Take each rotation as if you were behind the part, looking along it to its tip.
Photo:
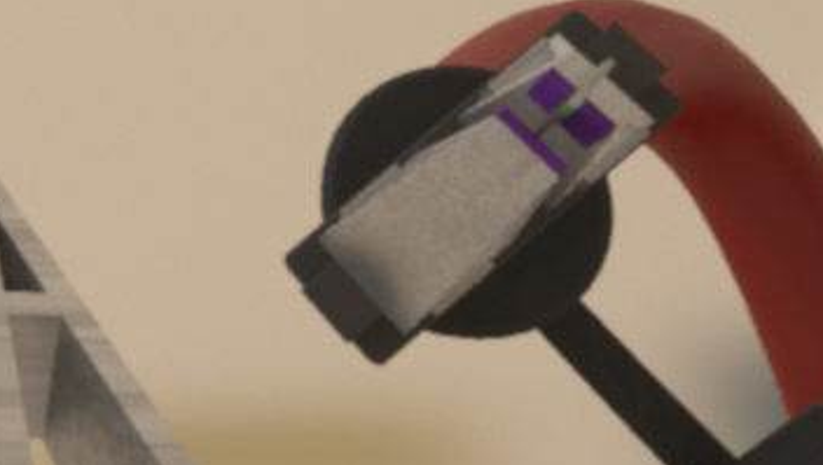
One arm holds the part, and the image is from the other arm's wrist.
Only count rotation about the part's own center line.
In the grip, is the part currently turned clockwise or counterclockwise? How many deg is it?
clockwise, 9°
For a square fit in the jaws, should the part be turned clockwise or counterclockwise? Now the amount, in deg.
counterclockwise, 9°
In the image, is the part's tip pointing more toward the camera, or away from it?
toward
